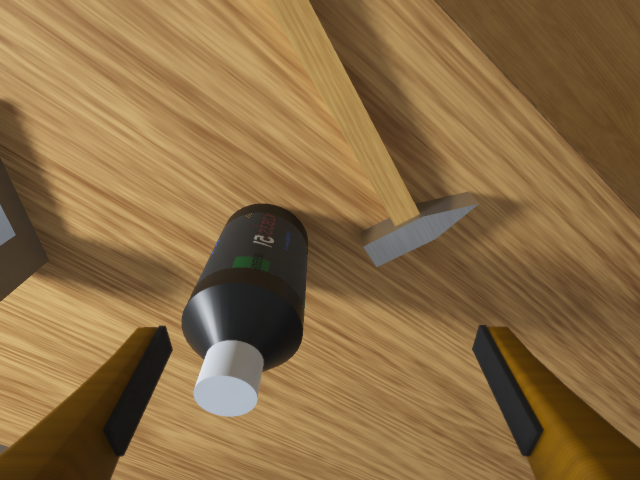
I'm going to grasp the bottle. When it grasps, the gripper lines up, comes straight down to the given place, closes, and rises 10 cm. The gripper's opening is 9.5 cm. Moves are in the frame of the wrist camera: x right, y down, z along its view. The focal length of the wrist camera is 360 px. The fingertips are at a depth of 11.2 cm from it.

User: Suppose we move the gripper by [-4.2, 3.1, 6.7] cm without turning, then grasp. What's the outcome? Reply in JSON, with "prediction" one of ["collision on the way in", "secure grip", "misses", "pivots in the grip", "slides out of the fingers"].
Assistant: {"prediction": "secure grip"}

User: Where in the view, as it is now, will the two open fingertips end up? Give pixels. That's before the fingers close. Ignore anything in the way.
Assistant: [141, 363] and [331, 363]

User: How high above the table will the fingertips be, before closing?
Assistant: 11.1 cm

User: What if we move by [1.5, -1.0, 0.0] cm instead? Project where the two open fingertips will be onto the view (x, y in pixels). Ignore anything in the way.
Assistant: [217, 305] and [521, 305]

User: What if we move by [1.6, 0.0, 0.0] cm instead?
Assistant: [220, 337] and [525, 336]

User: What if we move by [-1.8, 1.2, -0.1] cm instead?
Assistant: [111, 375] and [419, 375]

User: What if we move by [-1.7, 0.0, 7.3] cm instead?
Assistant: [197, 298] and [381, 298]

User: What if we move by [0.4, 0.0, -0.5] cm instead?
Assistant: [176, 341] and [495, 341]

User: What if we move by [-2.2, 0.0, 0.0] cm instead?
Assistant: [98, 337] and [402, 336]
